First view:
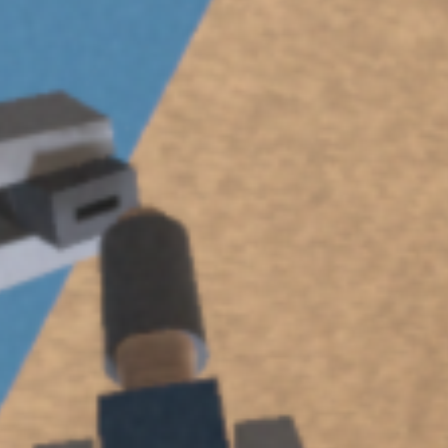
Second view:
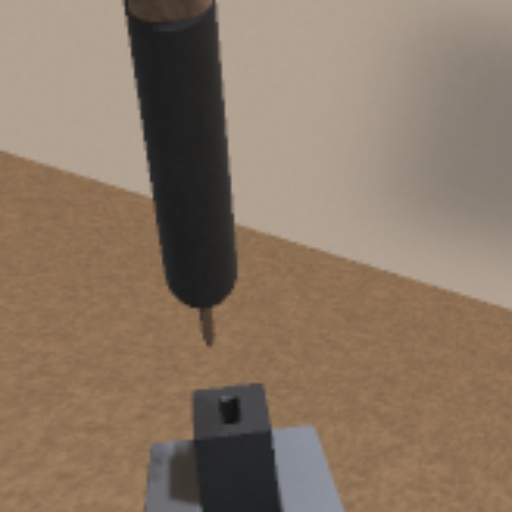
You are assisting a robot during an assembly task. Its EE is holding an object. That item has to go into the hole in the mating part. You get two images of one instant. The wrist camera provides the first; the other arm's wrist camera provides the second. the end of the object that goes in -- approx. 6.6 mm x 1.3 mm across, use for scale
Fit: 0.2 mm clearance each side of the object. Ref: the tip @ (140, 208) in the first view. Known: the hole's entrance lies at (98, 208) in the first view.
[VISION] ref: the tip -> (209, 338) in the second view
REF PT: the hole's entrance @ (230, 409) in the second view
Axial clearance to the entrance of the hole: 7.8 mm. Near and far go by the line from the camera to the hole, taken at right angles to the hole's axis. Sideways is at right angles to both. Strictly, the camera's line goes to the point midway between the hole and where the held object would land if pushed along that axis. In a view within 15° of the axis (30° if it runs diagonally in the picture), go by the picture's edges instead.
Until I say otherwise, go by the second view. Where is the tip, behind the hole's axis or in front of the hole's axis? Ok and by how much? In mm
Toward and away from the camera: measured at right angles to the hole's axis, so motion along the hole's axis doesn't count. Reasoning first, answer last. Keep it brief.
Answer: The second view: tip at (209, 338), hole at (230, 409)
The first view: tip at (140, 208), hole at (98, 208)
Let g be the gap along the axis, d the offset away from the second view's camera, and s the offset to the right in the second view
s ≈ -1.4 mm
In the second view it looks 8.1 mm out along the axis: 0.92 g + 0.39 d = 8.1
In the first view it looks -2.7 mm across the axis (down is positive): -0.66 d + 0.75 s = -2.7
Solving: g = 7.7 mm, d = 2.5 mm
Answer: Behind, 2.5 mm

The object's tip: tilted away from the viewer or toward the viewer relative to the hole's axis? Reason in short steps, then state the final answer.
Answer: If it were straight, the object would be seen about 70° from end-on
It's seen about 41° from end-on
Its rear end leans 70 - 41 = 29° toward the viewer, so its tip points away from the viewer
Answer: Away

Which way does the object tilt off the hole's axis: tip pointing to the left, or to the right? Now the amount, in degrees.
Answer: 0°
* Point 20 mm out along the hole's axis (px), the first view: (175, 248)
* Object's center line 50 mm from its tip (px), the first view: (158, 385)
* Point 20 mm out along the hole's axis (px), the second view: (210, 235)
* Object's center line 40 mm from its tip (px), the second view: (173, 33)
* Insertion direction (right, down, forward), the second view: [0.09, 0.94, 0.34]
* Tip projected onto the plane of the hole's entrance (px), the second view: (216, 402)
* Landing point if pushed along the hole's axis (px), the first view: (111, 193)

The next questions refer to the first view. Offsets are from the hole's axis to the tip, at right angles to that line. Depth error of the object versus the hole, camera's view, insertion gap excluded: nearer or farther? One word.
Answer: farther

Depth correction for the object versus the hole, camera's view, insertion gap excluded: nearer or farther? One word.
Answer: nearer
